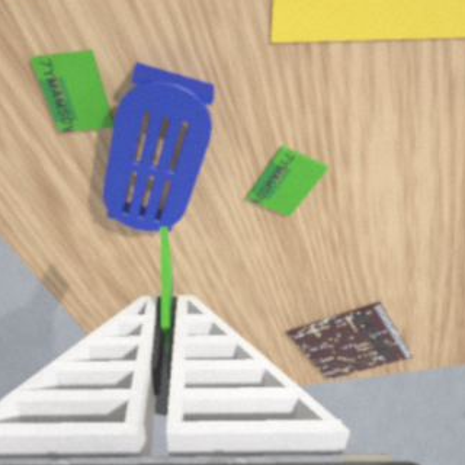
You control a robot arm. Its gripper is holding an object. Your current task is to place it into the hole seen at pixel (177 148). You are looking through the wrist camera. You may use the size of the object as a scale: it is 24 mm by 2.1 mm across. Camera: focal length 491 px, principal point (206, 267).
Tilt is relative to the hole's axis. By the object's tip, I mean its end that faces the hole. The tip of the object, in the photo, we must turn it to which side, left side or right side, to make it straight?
right

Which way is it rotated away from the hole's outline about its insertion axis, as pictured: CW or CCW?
CCW

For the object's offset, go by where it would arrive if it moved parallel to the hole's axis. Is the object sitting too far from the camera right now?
No

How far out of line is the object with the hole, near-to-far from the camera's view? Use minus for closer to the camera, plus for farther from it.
-4.2 mm

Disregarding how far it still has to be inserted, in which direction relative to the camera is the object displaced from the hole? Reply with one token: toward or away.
toward

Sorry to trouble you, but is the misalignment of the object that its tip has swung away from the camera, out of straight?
No

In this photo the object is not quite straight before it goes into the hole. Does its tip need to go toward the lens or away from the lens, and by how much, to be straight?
Away from the lens, 12°

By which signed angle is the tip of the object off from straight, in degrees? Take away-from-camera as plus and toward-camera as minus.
-12°
